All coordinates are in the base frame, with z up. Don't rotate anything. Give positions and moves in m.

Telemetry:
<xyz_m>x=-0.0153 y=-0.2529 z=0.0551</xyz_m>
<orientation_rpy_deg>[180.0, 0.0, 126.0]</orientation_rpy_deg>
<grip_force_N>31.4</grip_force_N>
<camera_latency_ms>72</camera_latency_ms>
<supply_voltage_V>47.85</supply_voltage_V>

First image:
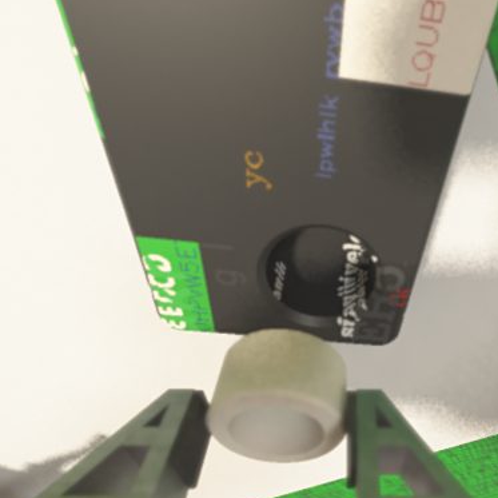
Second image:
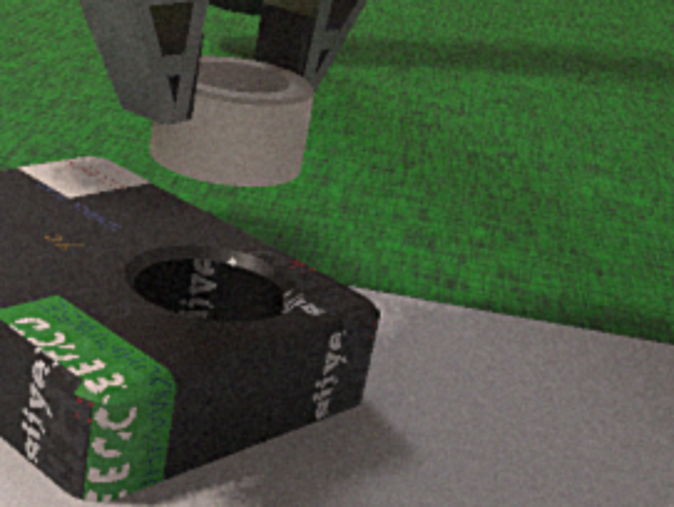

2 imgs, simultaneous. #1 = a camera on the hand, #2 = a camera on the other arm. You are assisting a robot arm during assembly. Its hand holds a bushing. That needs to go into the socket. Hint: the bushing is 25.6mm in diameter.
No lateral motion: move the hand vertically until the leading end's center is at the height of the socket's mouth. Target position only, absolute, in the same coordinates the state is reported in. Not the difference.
x=-0.0153 y=-0.2529 z=0.0291
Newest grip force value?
31.4 N
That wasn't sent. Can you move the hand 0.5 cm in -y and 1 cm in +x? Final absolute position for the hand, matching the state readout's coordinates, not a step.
x=-0.0053 y=-0.2579 z=0.0551
